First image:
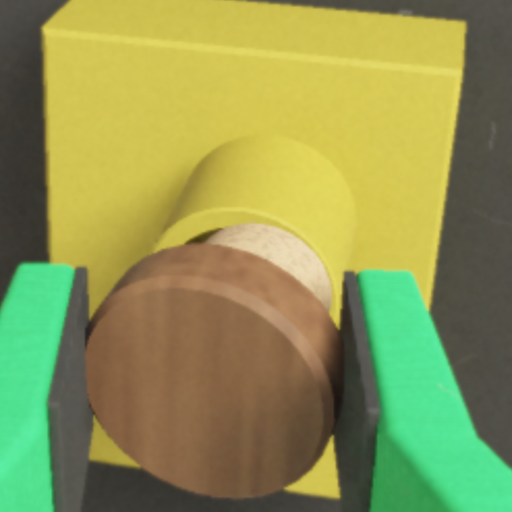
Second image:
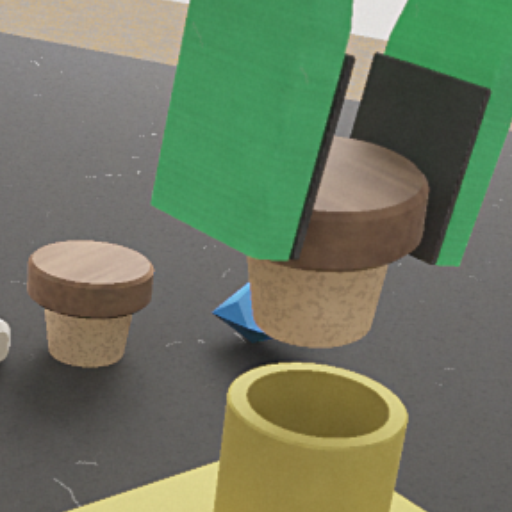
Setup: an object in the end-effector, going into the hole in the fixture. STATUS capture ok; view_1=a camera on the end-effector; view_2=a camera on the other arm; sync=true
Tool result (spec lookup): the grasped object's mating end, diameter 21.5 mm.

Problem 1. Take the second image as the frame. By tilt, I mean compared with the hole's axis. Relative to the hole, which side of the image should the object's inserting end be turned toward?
Left
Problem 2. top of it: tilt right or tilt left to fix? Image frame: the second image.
right
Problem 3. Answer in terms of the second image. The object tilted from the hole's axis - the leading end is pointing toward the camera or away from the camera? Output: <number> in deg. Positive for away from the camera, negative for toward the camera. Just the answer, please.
7
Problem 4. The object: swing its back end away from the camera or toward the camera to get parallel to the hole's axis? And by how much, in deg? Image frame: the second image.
away, 7°
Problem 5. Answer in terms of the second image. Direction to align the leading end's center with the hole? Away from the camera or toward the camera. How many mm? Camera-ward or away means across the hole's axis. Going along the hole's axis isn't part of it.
toward, 9 mm
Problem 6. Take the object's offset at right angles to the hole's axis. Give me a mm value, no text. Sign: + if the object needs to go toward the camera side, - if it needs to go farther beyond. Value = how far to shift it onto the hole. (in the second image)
9
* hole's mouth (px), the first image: x=239, y=298
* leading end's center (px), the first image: x=261, y=287
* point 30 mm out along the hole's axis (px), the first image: x=194, y=425
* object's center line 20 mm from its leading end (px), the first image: x=211, y=376
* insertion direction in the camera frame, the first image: [0.20, -0.47, 0.86]
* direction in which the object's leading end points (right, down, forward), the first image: [0.32, -0.49, 0.81]
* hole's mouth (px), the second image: x=318, y=402
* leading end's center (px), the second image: x=312, y=316
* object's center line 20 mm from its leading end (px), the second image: x=322, y=197
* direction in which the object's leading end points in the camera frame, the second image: [-0.08, 0.85, 0.52]
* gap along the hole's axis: 10 mm
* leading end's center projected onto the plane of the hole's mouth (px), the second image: x=303, y=374
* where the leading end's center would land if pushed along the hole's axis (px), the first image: x=273, y=250
